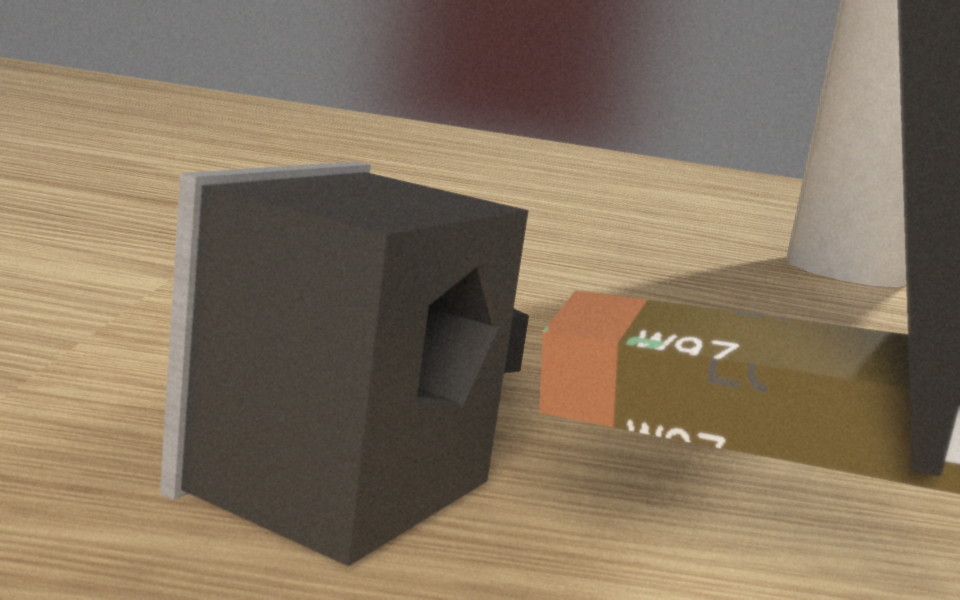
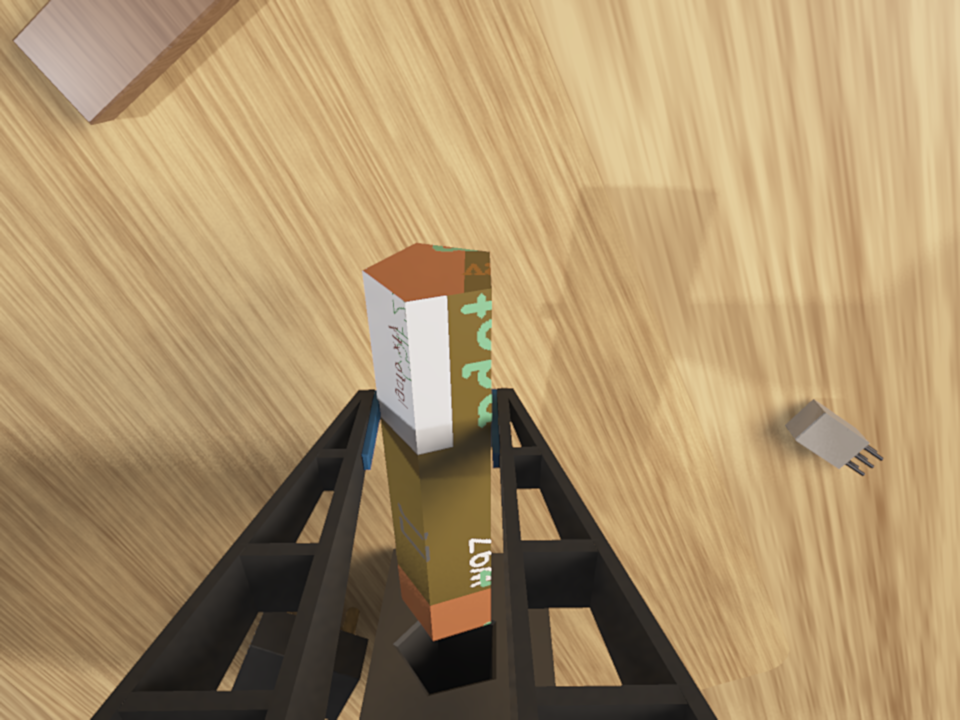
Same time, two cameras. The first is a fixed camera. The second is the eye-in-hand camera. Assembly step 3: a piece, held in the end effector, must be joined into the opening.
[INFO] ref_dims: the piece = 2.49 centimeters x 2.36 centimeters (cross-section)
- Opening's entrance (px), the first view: [459, 341]
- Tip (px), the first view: [564, 358]
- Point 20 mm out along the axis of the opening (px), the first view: [547, 368]
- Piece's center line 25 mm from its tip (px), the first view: [693, 379]
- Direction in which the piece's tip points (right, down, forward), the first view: [-0.88, -0.13, 0.46]
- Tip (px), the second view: [450, 597]
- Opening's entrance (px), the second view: [450, 646]
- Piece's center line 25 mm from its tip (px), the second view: [447, 534]
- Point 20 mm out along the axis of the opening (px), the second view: [450, 597]
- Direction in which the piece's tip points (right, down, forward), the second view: [0.01, 0.83, 0.56]
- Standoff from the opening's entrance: 23.2 mm
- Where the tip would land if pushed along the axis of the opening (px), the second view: [449, 655]
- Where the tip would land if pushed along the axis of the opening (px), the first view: [461, 326]
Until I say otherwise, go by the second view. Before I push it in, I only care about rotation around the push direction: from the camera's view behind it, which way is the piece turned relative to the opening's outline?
Counterclockwise
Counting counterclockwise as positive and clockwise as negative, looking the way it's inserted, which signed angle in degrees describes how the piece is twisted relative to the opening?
2°
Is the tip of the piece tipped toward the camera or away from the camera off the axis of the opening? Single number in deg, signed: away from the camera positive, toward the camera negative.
+7
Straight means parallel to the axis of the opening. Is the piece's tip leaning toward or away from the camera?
It's leaning away from the camera.
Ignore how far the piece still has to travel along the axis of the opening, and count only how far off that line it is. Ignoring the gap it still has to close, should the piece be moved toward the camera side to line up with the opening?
No
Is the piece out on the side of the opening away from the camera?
No
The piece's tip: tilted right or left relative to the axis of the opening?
Right
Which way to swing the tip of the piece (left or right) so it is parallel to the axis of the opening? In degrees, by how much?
2 degrees left
